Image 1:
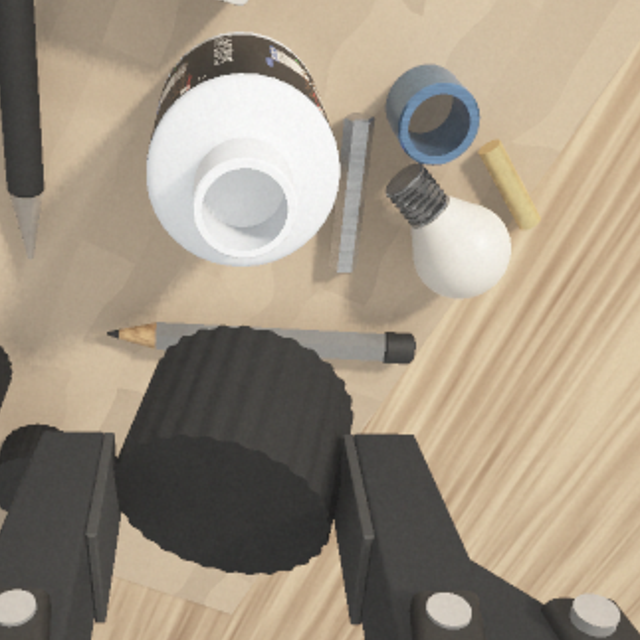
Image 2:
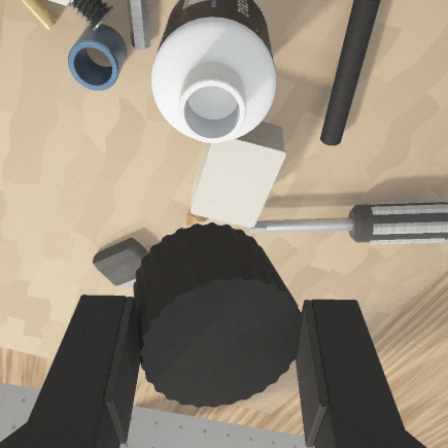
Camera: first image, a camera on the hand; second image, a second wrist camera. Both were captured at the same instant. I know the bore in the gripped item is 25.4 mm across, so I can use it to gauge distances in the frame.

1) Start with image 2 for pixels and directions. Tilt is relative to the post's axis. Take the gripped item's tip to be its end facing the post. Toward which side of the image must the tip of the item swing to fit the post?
Right
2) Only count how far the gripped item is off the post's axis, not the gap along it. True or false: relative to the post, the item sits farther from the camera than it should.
True
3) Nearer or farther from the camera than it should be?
farther
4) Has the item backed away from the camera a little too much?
Yes
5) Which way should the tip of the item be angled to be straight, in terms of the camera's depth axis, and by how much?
Toward the camera, 14°
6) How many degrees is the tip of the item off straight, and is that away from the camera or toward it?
14°, away from the camera
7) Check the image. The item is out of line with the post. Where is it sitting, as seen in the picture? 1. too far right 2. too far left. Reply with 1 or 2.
1
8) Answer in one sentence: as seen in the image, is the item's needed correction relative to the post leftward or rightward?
Its needed correction is leftward.
